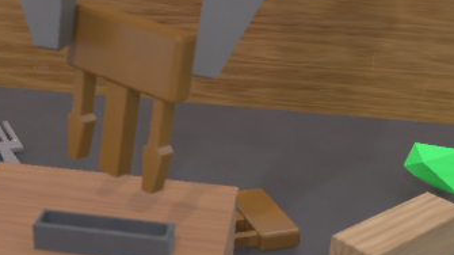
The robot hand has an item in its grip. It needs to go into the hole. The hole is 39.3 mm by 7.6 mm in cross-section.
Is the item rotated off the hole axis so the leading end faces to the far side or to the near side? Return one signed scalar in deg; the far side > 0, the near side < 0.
-3
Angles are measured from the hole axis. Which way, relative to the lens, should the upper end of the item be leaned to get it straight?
Toward the lens
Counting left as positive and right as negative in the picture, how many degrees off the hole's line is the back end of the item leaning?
-6°
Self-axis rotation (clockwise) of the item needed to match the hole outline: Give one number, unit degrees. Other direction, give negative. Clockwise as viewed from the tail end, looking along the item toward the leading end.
-29
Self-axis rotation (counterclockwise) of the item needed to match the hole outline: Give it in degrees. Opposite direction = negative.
29
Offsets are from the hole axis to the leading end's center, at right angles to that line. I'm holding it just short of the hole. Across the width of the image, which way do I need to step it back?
To the left.
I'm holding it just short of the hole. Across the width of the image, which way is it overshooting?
To the right.
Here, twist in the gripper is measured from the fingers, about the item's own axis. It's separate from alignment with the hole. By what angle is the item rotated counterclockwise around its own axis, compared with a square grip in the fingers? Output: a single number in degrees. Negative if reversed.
-29
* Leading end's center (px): (114, 172)
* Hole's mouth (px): (104, 223)
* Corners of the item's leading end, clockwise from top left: (66, 155), (81, 152), (164, 189), (150, 194)
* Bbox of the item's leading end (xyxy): [66, 152, 164, 194]
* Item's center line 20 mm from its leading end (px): (121, 108)
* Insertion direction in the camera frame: [-0.04, 0.88, 0.47]
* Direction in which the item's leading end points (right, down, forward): [-0.15, 0.90, 0.40]
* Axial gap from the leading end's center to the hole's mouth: 16.1 mm
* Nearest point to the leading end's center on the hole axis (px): (103, 176)
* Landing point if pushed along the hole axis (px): (114, 219)
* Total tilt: 7°
